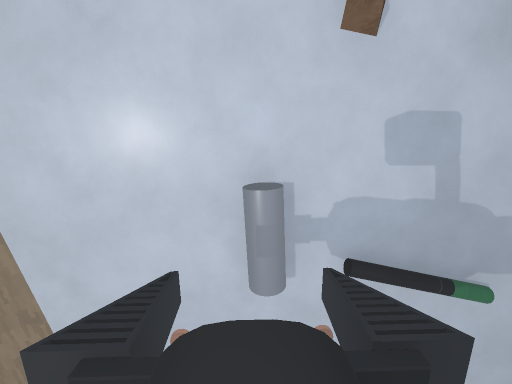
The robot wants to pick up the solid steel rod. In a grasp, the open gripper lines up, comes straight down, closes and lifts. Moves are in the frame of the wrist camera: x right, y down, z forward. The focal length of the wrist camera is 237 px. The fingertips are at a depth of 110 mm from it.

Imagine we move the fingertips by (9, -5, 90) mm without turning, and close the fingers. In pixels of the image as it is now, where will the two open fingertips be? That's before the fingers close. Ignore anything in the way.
(225, 238) and (303, 237)

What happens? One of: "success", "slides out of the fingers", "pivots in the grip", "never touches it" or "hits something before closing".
success
